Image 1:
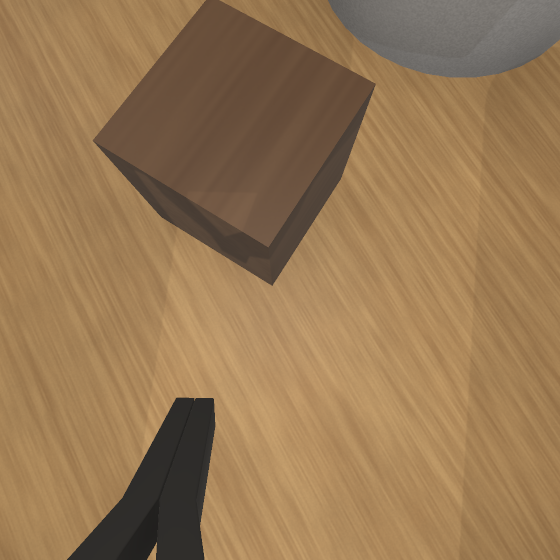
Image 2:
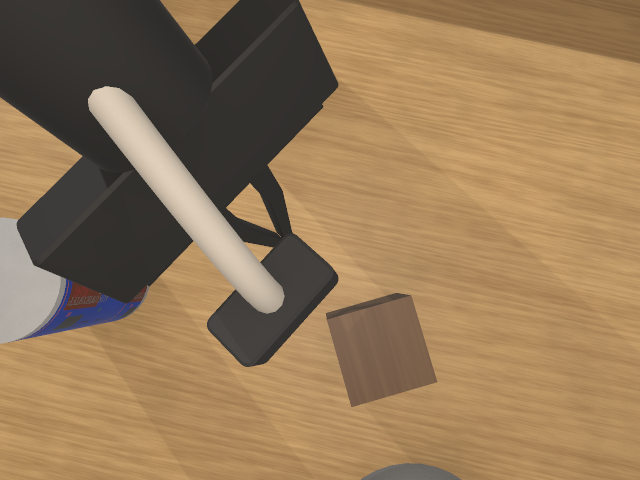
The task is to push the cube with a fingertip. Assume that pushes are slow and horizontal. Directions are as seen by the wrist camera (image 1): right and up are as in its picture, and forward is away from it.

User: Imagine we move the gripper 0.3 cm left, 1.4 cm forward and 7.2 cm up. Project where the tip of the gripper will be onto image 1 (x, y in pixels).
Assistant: (195, 166)

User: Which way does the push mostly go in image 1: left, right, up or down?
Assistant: up

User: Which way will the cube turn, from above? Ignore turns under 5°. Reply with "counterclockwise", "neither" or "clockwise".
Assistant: clockwise
